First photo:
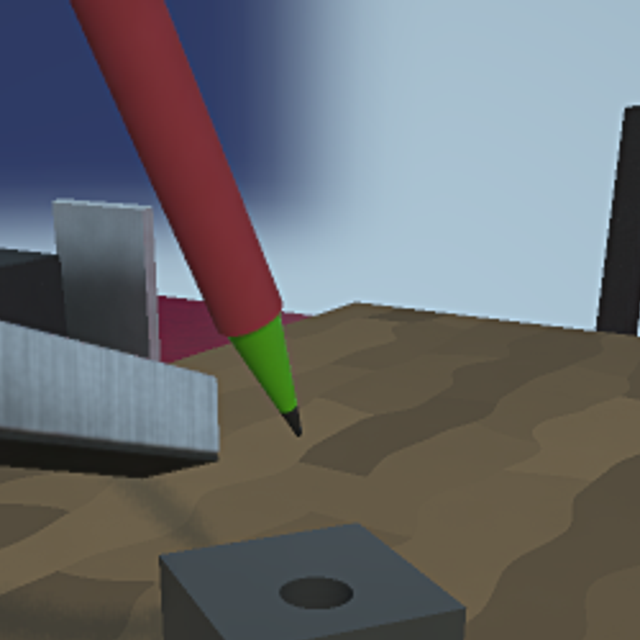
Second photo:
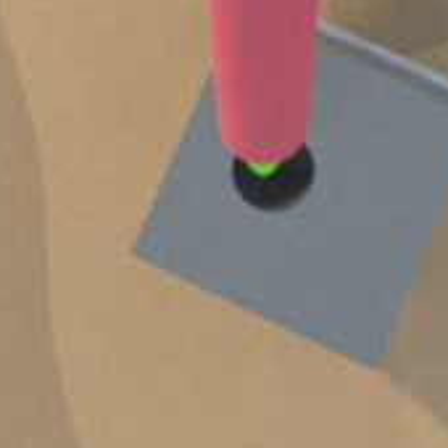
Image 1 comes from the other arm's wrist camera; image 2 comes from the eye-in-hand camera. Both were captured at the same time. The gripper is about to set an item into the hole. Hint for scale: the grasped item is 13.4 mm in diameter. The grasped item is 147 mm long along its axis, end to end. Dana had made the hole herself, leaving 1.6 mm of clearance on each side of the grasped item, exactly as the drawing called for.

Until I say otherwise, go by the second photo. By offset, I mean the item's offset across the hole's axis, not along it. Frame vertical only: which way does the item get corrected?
Toward the bottom
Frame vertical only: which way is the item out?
Toward the top
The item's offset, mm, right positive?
1 mm
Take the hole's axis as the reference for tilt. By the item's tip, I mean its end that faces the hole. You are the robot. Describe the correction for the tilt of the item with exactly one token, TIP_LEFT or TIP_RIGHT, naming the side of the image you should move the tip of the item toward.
TIP_RIGHT
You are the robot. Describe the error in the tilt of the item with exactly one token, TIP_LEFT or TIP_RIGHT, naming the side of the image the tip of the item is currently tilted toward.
TIP_LEFT
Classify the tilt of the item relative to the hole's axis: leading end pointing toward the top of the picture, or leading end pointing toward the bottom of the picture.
Down
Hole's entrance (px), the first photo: (316, 592)
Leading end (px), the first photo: (299, 434)
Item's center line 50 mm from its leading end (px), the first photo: (204, 207)
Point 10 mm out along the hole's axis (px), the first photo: (317, 551)
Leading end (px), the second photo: (263, 174)
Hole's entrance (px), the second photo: (273, 169)
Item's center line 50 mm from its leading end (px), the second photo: (263, 68)
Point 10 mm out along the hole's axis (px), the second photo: (269, 178)
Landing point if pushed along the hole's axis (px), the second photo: (277, 143)
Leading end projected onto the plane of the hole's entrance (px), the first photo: (298, 599)
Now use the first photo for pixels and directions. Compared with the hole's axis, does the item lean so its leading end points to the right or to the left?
Right
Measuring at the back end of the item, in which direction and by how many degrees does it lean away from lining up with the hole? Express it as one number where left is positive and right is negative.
+20°
